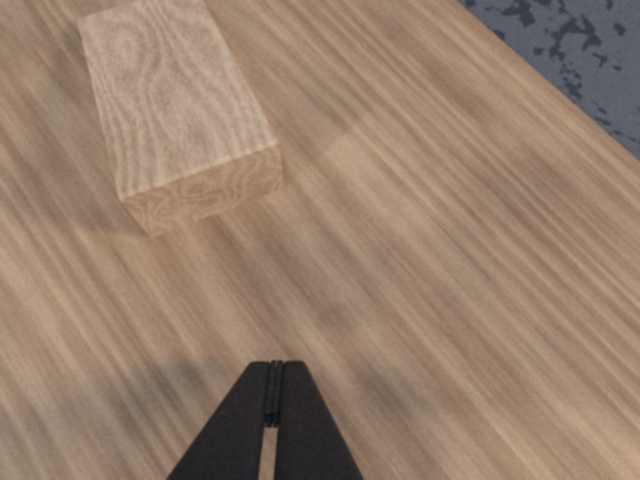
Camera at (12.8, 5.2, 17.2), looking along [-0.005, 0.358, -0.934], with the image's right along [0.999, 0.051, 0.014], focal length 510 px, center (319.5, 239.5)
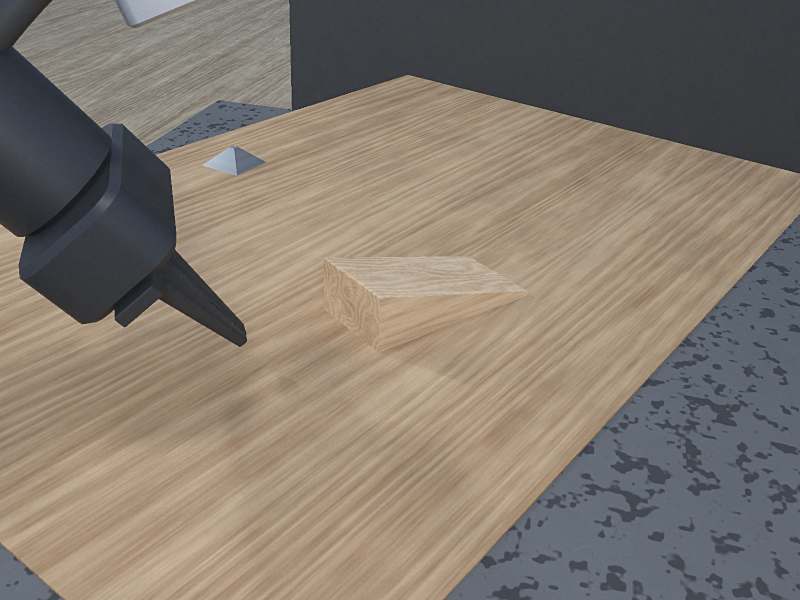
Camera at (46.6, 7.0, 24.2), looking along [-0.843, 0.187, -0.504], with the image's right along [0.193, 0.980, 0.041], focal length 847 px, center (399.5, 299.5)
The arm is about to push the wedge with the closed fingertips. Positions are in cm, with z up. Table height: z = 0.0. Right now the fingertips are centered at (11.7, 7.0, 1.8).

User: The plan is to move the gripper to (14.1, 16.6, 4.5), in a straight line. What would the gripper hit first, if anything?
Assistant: Nothing

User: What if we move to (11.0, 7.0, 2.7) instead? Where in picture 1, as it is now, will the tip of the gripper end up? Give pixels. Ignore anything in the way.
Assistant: (250, 361)

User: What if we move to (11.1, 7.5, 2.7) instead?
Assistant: (258, 343)

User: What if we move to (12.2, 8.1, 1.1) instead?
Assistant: (300, 337)

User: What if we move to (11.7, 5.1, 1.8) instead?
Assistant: (271, 436)
